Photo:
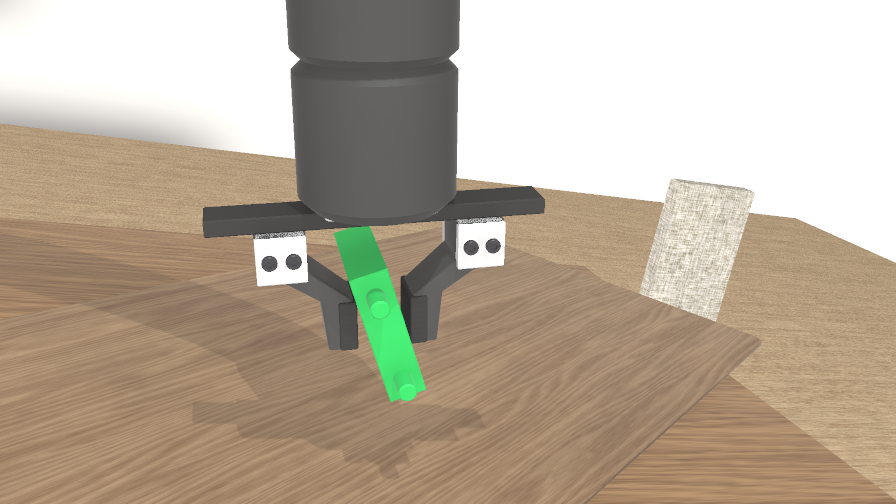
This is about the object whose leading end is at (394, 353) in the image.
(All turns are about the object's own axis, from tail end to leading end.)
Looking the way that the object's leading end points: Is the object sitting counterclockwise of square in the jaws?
no
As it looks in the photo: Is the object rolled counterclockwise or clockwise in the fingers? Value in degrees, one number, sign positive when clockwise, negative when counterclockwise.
-15
